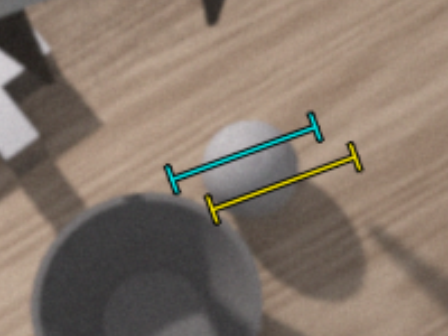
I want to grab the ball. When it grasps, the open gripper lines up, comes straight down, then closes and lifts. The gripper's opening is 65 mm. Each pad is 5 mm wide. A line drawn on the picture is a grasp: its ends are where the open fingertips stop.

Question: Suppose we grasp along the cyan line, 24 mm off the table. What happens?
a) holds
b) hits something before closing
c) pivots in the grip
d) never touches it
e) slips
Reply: a
